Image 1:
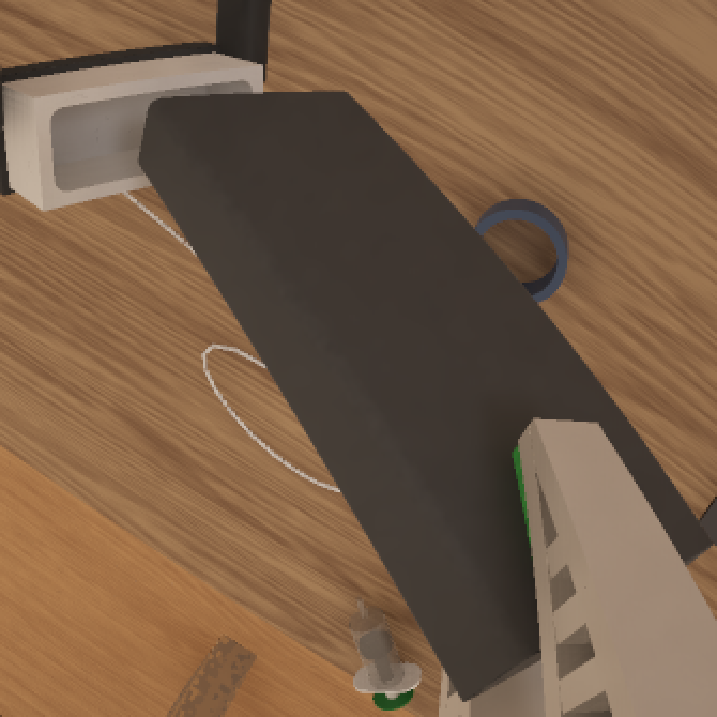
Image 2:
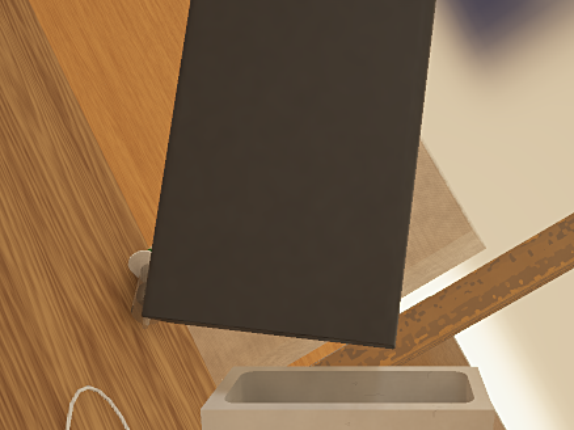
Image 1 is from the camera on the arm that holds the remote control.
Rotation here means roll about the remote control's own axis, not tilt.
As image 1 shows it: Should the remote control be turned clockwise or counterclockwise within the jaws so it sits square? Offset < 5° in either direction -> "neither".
Counterclockwise

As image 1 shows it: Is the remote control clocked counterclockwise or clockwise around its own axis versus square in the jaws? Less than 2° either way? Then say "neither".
Clockwise

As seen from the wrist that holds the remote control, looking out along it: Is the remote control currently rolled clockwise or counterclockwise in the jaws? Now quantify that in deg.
Clockwise, 9°

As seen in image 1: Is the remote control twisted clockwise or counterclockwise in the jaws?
Clockwise
